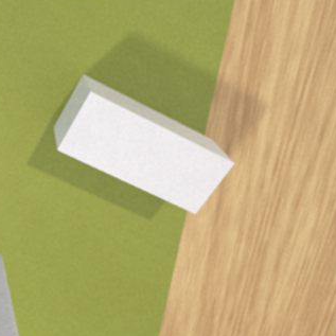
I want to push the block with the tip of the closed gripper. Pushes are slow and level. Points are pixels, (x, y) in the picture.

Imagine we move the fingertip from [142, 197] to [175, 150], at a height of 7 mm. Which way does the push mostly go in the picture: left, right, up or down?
up

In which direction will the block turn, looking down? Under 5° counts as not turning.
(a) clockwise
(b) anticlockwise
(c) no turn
b
